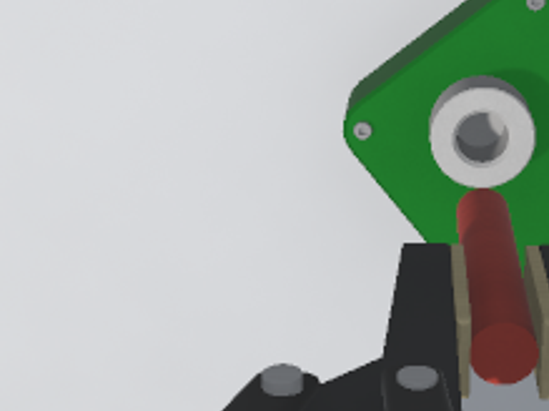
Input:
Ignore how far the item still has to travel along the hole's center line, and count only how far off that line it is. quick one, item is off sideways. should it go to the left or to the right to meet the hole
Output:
to the right

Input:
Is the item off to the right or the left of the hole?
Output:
It's off to the left.

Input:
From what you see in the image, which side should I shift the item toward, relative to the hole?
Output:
The right

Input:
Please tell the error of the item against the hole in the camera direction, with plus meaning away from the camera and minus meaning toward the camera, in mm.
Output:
+1.0 mm
